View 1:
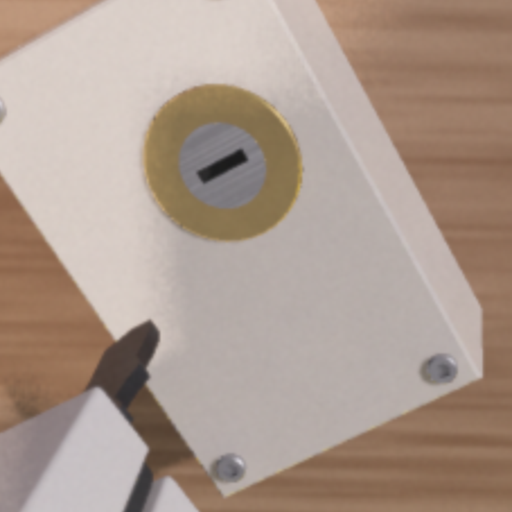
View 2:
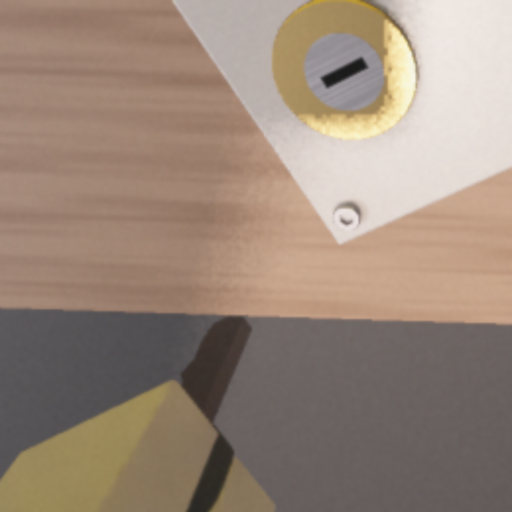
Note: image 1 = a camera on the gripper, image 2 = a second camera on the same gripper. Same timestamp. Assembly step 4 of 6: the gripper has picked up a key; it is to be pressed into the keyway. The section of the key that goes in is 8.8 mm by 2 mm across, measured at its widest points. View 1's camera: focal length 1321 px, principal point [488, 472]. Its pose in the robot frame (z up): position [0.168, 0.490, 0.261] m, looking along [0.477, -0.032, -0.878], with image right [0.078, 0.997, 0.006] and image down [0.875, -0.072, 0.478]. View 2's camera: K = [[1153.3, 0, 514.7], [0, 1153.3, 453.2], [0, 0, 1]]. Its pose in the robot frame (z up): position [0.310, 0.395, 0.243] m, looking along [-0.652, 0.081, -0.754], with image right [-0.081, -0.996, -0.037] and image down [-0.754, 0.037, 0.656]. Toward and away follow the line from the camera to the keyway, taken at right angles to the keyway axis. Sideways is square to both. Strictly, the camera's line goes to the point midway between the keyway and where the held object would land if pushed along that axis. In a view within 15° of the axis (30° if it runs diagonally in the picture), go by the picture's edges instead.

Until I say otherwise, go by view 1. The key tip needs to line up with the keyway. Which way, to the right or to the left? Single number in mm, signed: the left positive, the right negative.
2.5
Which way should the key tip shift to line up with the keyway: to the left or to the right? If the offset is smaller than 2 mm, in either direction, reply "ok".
Left
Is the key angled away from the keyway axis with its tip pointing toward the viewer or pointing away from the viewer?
Toward
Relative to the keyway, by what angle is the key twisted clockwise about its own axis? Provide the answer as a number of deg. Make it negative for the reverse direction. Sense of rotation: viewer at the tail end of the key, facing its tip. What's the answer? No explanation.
-1
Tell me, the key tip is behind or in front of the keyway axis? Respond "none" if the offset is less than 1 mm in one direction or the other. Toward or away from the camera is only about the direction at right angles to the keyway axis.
In front
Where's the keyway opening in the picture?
[222, 166]
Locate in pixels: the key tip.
[146, 329]
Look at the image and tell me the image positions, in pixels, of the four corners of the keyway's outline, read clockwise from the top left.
[195, 172], [241, 147], [249, 160], [203, 184]
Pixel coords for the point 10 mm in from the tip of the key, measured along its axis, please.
[126, 372]
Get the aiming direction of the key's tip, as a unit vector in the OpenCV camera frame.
[0.02, -0.57, 0.82]
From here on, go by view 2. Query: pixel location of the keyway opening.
[344, 72]
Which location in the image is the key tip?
[225, 325]
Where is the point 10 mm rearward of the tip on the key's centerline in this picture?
[208, 362]
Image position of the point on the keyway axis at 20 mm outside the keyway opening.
[327, 119]
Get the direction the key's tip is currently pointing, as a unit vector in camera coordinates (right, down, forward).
[0.02, -0.57, 0.82]
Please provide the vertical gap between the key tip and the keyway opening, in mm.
78.6
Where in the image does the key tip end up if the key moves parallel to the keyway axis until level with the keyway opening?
[320, 84]
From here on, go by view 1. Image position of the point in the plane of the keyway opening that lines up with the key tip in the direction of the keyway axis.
[248, 152]
